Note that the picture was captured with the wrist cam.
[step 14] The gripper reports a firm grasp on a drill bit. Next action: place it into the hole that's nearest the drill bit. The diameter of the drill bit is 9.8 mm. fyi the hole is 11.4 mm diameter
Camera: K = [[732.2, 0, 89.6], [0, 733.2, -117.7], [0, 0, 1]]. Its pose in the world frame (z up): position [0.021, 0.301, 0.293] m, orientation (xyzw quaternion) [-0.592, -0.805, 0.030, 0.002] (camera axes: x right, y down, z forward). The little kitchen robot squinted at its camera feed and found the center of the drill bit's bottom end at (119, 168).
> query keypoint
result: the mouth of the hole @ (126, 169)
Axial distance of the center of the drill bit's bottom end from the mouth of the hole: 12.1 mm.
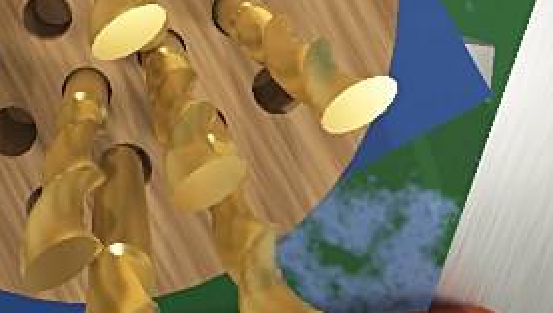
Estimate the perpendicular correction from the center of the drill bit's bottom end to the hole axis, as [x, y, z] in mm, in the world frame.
[3.4, 2.9, 0.0]
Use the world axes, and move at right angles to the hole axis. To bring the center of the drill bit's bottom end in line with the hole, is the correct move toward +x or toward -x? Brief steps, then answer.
Move to the right ≈ 1.6 mm, along [-0.33, 0.94, 0.00]
Move away from the viewer ≈ 4.2 mm, along [0.94, 0.33, 0.00]
x: 1.6 × -0.33 + 4.2 × 0.94 = 3.4 mm
So: +x
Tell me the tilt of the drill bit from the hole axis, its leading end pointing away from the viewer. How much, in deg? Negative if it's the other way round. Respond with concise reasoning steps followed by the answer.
If it were straight, the drill bit would be seen about 18° from end-on
It's seen about 17° from end-on
Its rear end leans 18 - 17 = 1° toward the viewer, so its leading end points away from the viewer
So: 1
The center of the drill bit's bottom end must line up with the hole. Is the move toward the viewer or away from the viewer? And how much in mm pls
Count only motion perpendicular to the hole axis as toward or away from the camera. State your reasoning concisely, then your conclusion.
Leading end at (119, 168), hole at (126, 169)
Gap along the axis ≈ 12.1 mm
Pushed straight in, it lands at (119, 150)
Its miss has a component of 18.8 px toward the viewer
Scale that way ≈ 4.5 px/mm
Offset = 18.8 / 4.5 = 4.2 mm
So: away, 4.2 mm
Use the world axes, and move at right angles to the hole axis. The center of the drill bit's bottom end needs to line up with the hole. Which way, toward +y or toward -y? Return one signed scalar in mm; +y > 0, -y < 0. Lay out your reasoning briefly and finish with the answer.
Move to the right ≈ 1.6 mm, along [-0.33, 0.94, 0.00]
Move away from the viewer ≈ 4.2 mm, along [0.94, 0.33, 0.00]
y: 1.6 × 0.94 + 4.2 × 0.33 = 2.9 mm
So: 2.9
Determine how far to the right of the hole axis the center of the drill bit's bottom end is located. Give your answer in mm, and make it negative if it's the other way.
-1.6
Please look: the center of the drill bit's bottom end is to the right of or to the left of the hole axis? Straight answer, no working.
left
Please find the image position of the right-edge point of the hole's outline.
(152, 168)
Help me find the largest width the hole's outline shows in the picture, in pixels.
51 px
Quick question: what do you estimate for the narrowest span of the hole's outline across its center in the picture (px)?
50 px
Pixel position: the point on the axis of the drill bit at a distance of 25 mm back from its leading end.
(120, 214)
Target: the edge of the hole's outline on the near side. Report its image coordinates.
(125, 143)
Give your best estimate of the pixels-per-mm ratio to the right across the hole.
4.4
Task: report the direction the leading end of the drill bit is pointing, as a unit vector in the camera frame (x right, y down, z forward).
[0.03, 0.07, 1.00]
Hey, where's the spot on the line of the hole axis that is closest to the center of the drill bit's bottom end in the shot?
(127, 188)
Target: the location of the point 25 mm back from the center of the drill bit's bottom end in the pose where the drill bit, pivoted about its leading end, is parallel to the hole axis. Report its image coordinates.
(120, 216)
